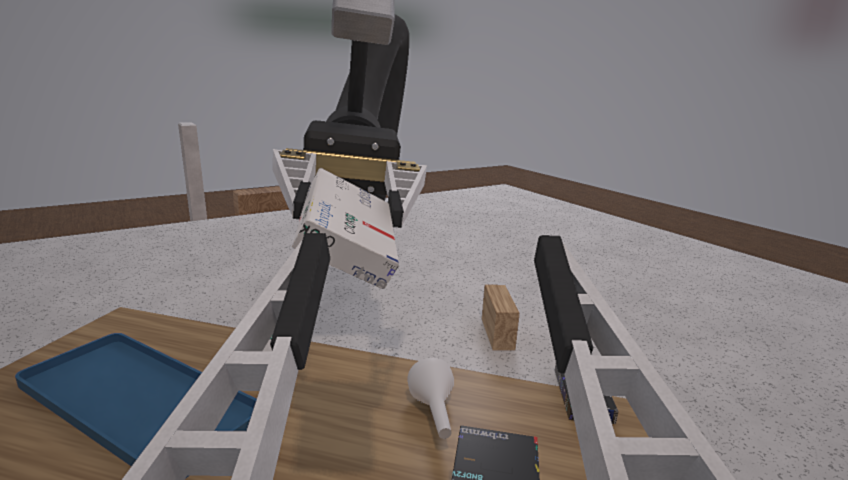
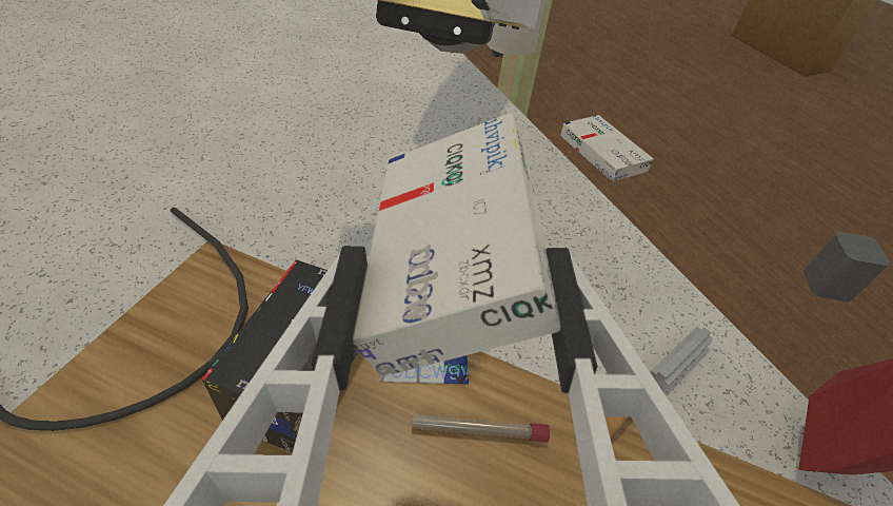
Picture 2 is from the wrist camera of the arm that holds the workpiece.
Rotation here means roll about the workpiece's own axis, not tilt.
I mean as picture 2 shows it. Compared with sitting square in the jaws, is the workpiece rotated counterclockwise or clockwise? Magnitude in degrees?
counterclockwise, 23°

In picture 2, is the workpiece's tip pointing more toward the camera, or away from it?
away

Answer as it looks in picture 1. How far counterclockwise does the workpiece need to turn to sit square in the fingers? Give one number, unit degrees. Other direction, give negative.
23

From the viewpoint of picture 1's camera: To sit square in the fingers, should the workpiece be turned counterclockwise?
yes
